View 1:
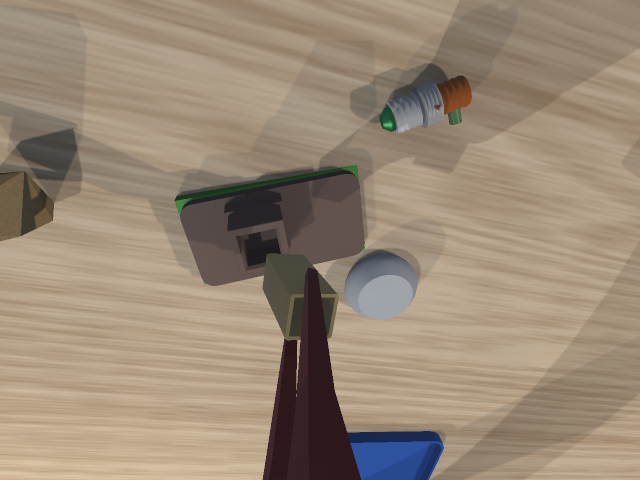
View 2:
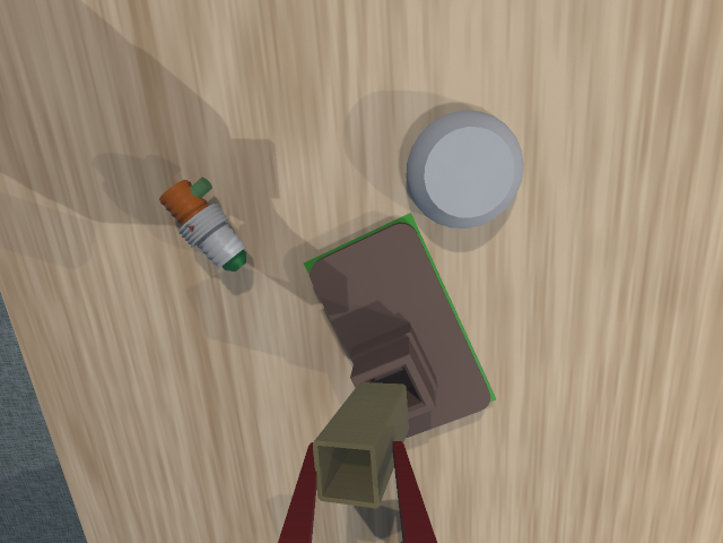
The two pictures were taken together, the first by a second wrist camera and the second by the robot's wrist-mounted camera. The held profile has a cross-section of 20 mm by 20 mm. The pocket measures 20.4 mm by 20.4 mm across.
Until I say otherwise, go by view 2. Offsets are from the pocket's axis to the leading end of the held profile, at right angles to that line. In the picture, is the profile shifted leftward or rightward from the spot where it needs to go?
It's shifted leftward.
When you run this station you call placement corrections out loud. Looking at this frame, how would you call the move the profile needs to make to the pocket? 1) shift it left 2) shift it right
2
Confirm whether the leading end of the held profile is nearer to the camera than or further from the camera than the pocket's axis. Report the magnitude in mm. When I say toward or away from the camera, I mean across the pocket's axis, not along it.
9.2 mm nearer
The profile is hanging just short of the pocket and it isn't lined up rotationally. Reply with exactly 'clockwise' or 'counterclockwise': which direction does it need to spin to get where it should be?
counterclockwise
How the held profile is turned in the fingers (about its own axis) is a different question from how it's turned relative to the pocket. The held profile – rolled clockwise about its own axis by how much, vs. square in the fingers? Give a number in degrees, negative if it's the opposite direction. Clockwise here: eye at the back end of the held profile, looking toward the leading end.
-4
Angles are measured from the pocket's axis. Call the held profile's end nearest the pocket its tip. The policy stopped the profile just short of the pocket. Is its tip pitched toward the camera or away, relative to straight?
Its tip is pitched away from the camera.
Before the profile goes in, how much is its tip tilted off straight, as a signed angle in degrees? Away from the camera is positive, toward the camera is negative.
+5°
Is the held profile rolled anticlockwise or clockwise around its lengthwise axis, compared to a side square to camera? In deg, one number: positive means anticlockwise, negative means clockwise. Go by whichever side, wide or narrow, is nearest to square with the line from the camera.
31
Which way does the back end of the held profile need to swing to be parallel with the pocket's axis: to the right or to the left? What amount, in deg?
12° right
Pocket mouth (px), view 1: (261, 249)
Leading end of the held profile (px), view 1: (283, 272)
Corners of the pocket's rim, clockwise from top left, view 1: (239, 237), (275, 229), (282, 260), (247, 267)
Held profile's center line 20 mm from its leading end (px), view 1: (294, 289)
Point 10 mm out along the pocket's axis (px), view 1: (262, 258)
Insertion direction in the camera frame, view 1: [-0.18, -0.47, 0.86]
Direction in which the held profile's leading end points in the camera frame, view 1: [-0.33, -0.30, 0.90]
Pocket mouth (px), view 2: (393, 393)
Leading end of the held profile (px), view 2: (383, 406)
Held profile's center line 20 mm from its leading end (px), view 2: (369, 430)
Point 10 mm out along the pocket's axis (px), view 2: (392, 405)
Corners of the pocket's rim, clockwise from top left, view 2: (364, 383), (403, 367), (421, 404), (382, 418)
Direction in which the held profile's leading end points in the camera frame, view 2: [0.30, -0.13, 0.95]
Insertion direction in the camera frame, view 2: [0.09, -0.23, 0.97]
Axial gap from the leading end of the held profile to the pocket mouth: 27.0 mm
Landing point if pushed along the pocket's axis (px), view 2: (385, 375)
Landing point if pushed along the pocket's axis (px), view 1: (279, 246)
